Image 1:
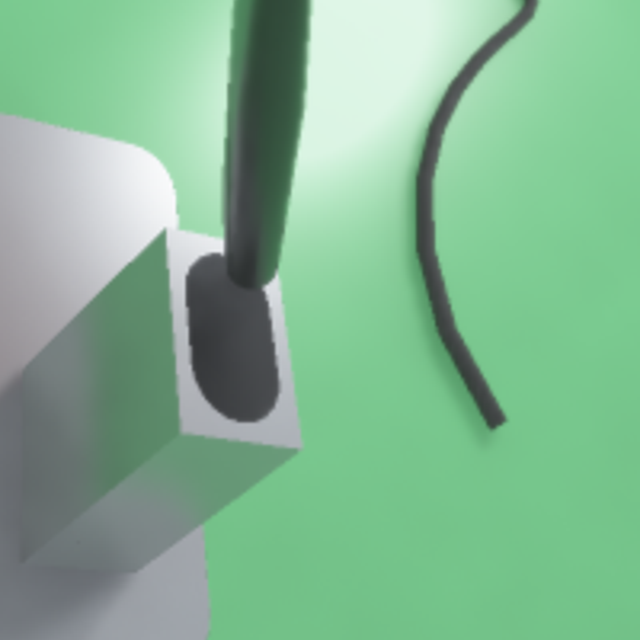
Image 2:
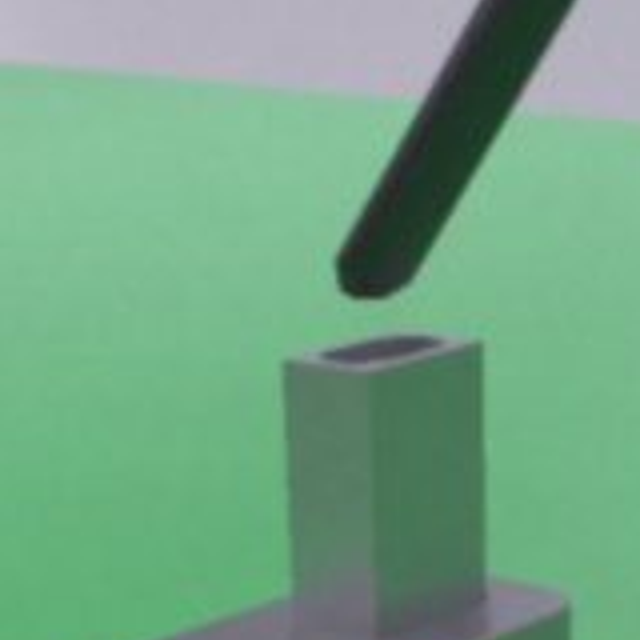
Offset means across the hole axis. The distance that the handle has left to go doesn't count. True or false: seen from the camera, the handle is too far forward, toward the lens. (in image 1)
False
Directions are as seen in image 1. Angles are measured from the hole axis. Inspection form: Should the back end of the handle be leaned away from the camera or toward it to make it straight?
The back end should be leaned 31° away from the camera.
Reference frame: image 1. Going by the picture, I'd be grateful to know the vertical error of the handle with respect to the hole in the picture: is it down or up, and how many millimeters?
Up, 8.2 mm
